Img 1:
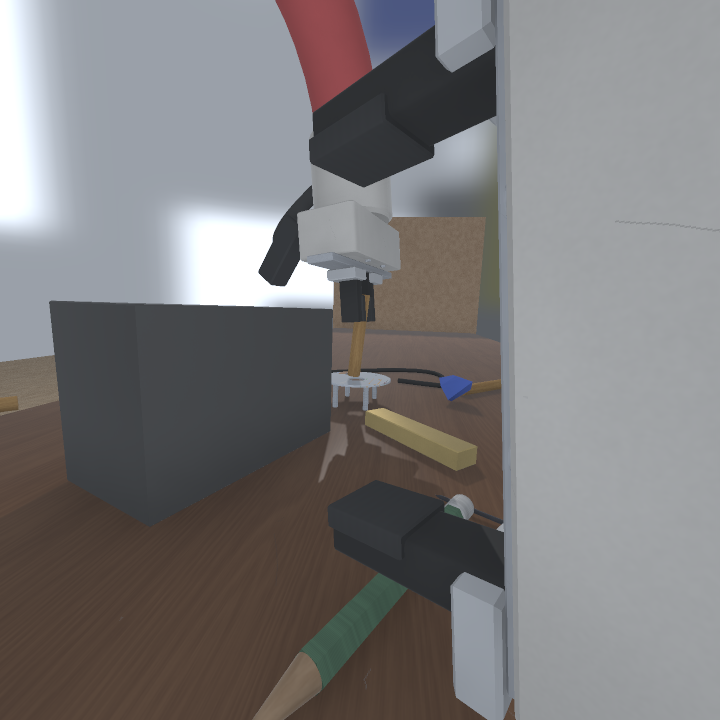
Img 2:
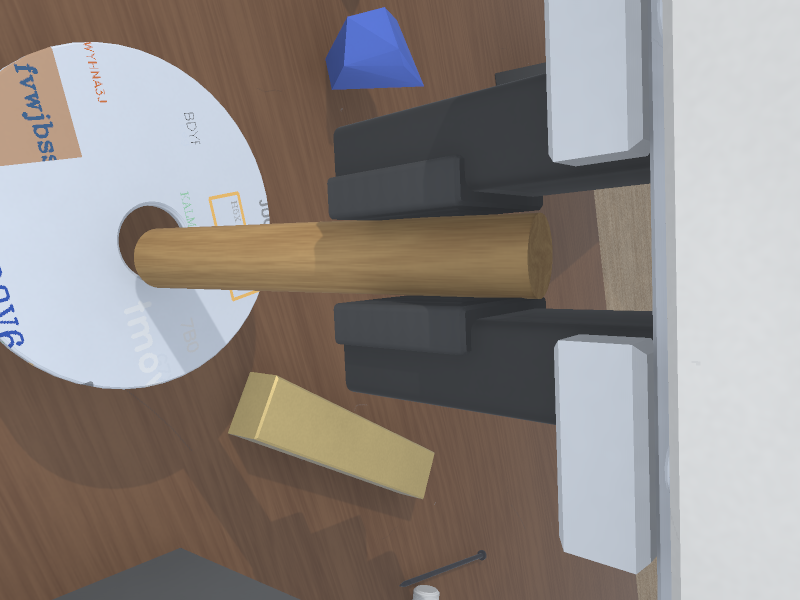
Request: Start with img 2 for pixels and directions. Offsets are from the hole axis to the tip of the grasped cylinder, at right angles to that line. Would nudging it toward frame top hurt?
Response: No
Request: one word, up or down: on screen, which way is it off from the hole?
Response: down
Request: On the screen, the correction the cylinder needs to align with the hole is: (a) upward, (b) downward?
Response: (a) upward
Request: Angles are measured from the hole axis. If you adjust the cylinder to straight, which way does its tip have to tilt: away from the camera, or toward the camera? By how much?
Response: Away from the camera, 6 degrees
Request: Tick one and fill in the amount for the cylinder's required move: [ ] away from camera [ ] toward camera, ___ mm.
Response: Away from camera, 2.0 mm
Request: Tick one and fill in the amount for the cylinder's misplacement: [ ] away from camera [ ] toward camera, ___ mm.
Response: Toward camera, 2.0 mm
